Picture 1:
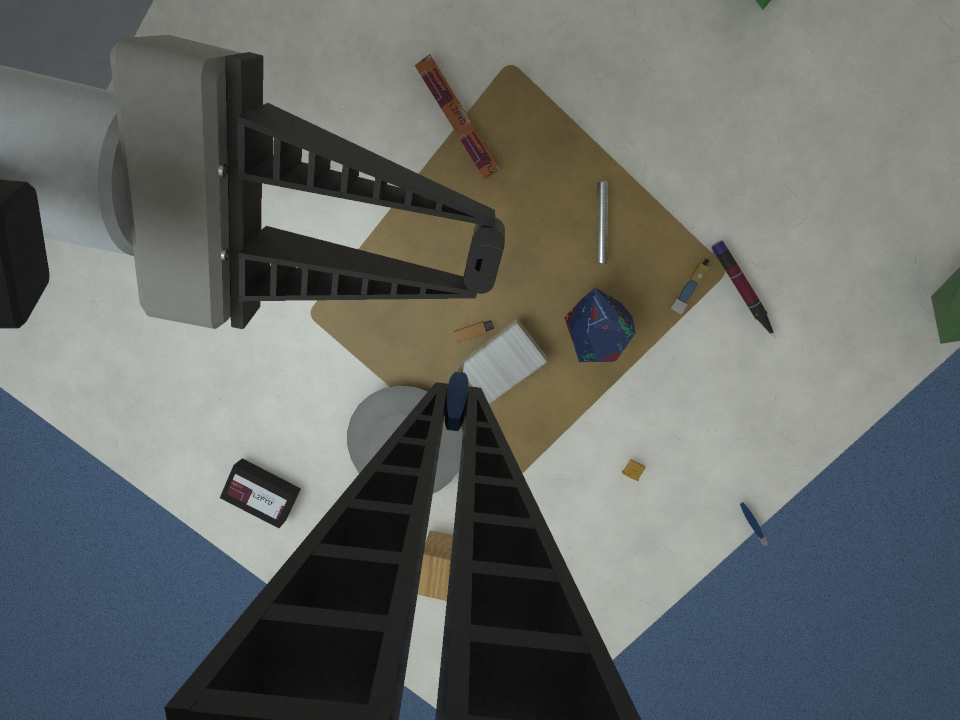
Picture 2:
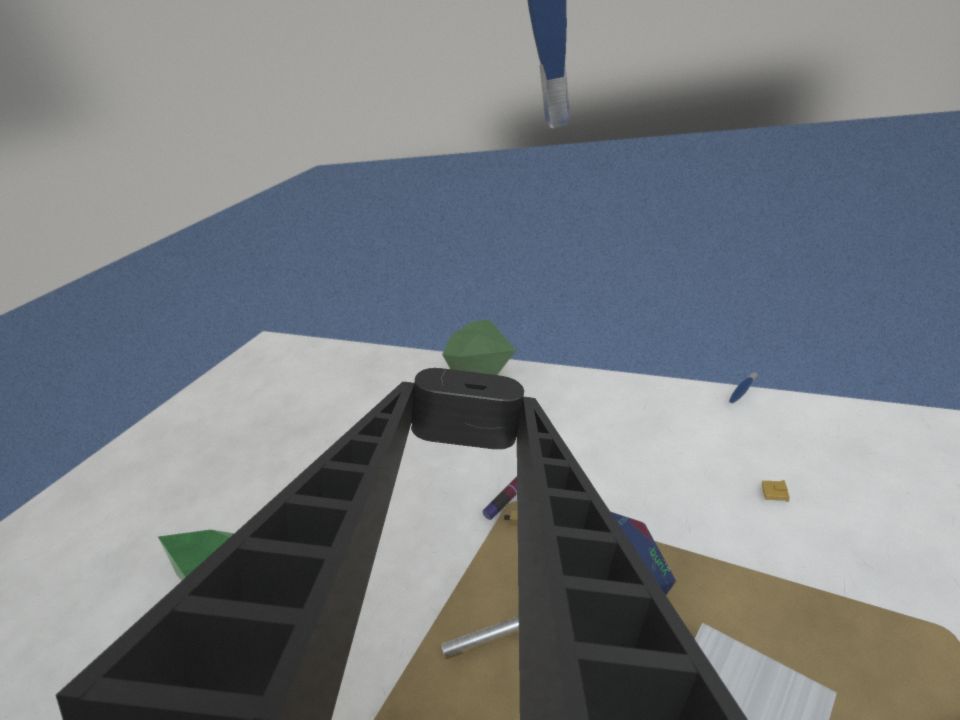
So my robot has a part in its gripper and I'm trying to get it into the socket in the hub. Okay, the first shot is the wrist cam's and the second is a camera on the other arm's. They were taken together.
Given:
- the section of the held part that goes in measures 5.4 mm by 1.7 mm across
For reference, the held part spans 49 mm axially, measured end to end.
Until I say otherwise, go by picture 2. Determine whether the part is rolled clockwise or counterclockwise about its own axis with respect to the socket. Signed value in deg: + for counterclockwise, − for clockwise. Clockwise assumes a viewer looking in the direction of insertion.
6.0

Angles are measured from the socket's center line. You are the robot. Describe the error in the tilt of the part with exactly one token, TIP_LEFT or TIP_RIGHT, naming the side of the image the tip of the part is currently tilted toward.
TIP_RIGHT

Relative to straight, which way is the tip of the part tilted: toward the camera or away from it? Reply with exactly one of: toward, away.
away
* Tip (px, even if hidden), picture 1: [460, 369]
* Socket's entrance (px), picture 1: [478, 264]
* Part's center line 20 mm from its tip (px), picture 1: [458, 387]
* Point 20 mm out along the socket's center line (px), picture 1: [475, 283]
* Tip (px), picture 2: [559, 126]
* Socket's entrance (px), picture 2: [475, 386]
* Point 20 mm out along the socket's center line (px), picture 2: [484, 318]
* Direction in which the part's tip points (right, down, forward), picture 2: [0.17, 0.87, 0.45]
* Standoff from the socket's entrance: 66.4 mm
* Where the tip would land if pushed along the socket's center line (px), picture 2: [514, 391]
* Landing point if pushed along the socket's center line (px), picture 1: [473, 286]

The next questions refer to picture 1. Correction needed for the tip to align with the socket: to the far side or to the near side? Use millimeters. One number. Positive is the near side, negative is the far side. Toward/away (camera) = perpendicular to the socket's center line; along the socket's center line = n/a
10.4

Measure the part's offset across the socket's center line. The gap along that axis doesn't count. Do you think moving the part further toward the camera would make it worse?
No

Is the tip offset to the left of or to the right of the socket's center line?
Left
